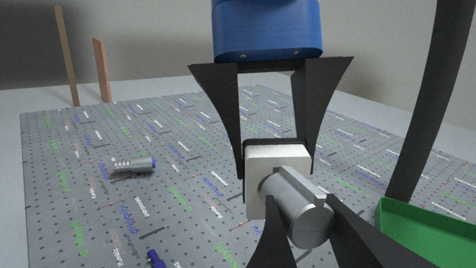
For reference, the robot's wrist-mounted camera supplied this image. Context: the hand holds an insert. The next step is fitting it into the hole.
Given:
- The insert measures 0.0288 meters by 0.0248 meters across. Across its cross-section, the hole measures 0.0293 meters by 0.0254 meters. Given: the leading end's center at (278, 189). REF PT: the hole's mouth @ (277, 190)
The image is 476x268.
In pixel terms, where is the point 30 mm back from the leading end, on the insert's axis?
(303, 217)

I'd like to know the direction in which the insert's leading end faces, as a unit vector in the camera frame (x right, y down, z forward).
[-0.27, -0.25, 0.93]

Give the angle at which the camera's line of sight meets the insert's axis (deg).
36 degrees

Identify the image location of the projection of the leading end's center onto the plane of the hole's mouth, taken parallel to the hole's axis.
(277, 186)

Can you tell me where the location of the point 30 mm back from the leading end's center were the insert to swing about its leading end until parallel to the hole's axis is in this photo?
(289, 225)

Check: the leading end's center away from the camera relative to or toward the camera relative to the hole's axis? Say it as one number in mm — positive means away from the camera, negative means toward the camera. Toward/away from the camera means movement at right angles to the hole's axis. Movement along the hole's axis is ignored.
-2.4

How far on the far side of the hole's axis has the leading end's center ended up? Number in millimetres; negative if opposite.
-2.4

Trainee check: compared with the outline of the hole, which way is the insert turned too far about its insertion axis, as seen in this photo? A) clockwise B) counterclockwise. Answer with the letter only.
A

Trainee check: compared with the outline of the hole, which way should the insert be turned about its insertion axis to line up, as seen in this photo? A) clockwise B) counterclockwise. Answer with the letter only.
B

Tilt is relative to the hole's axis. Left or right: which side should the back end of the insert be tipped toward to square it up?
Left

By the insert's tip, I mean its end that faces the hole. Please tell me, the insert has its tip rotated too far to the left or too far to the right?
Too far to the left.

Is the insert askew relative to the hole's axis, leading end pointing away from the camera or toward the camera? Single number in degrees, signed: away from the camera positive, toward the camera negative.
+4
